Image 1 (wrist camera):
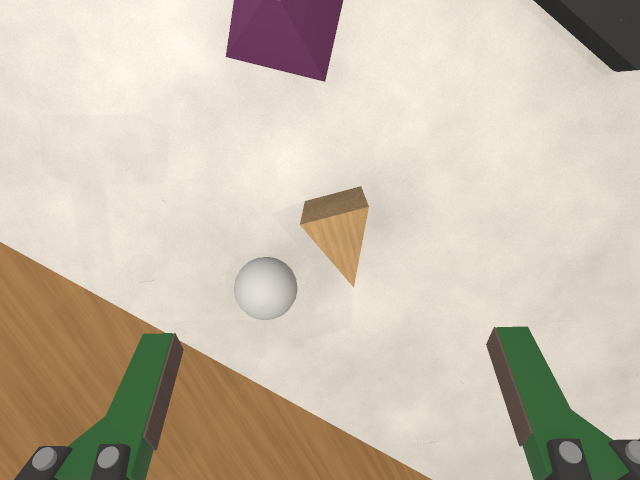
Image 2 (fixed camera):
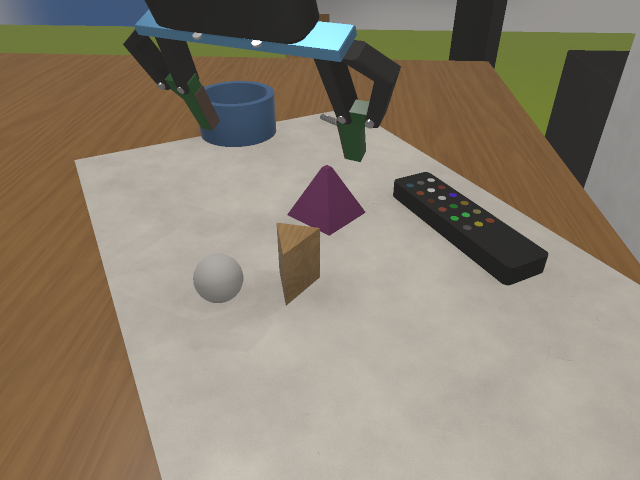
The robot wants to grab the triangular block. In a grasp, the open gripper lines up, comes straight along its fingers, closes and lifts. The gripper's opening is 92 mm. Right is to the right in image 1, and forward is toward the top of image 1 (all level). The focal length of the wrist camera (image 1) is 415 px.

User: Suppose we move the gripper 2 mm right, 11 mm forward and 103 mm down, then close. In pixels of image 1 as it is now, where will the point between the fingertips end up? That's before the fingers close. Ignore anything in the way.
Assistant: (335, 211)

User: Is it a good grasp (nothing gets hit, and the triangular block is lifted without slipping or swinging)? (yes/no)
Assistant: yes
